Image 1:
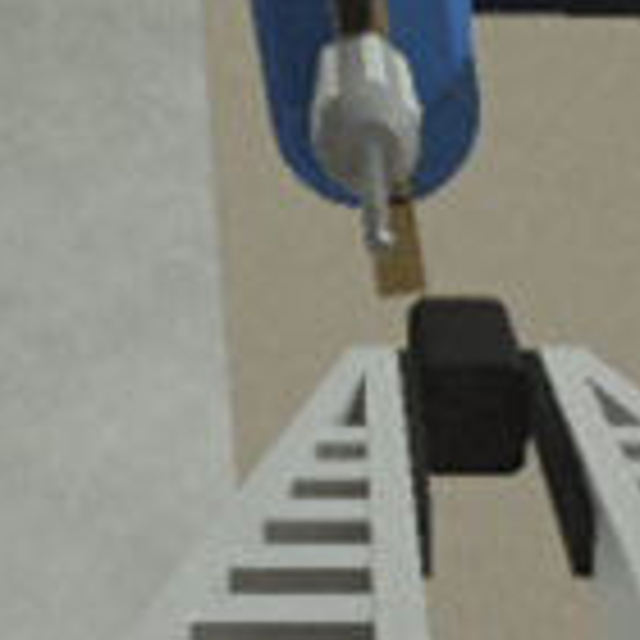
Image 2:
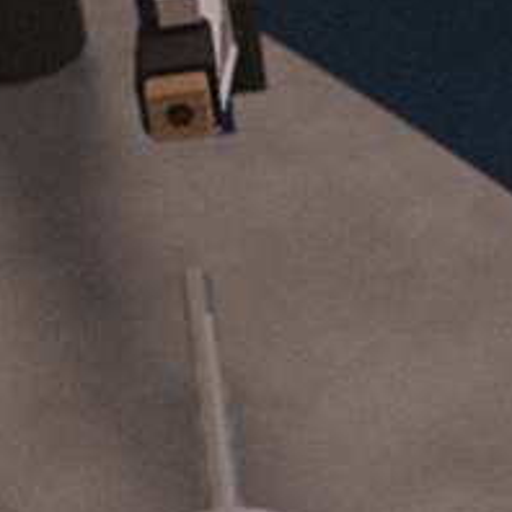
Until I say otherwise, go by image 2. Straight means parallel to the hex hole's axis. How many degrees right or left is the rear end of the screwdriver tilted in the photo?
2.1° right.
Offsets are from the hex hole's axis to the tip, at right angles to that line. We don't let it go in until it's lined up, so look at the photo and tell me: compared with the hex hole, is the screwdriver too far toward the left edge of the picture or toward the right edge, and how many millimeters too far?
Toward the right edge, 1 mm
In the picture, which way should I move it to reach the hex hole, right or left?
left
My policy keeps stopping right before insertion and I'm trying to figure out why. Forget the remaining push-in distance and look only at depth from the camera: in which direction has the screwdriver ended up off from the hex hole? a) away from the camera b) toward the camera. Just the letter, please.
a
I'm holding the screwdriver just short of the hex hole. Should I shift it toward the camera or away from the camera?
I should shift it toward the camera.
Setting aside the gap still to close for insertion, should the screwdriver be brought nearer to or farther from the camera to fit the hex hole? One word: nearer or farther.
nearer
